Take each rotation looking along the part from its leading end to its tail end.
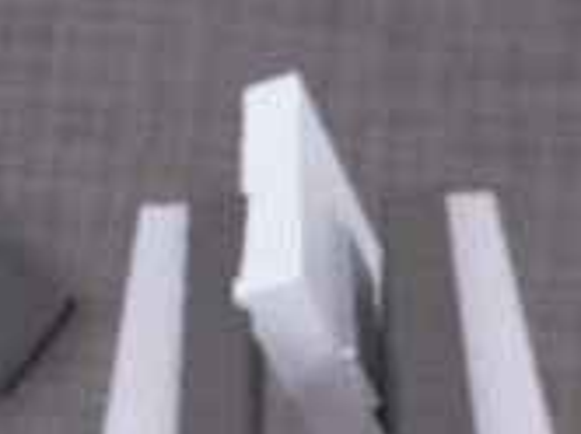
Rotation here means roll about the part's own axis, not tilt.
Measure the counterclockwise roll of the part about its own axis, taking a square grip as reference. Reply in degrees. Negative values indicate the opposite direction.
-19.3

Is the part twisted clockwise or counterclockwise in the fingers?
clockwise

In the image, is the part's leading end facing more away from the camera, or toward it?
away
